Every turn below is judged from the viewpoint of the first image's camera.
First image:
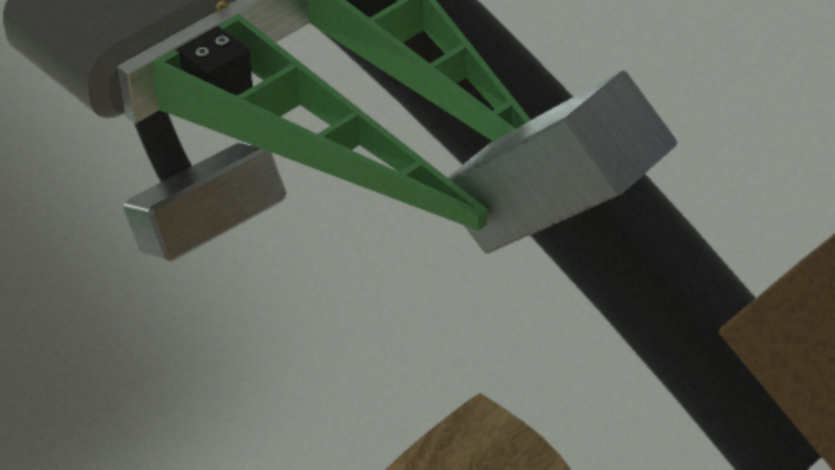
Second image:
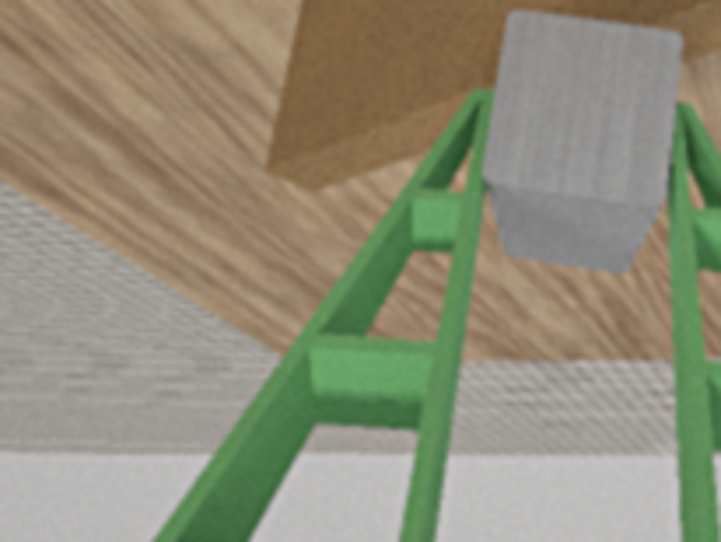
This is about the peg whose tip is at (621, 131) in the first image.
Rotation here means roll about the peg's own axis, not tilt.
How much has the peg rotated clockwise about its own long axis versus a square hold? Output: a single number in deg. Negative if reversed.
-4

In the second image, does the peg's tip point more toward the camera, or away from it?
away
